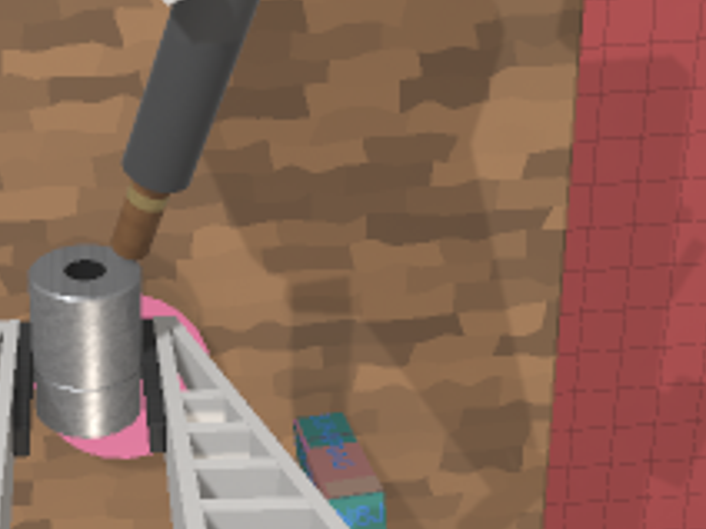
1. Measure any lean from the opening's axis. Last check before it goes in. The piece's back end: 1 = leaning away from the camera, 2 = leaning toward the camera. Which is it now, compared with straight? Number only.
2

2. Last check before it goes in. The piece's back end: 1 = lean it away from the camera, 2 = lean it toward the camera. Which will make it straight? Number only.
1

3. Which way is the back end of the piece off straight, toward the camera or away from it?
Toward the camera, by 11°.

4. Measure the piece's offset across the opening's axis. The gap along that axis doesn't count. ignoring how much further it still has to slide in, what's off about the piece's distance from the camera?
it's too far

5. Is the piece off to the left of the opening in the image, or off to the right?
It's off to the right.

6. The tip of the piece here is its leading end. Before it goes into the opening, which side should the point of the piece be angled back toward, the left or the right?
It should be angled back toward the right.

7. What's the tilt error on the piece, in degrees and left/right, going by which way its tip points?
15° left
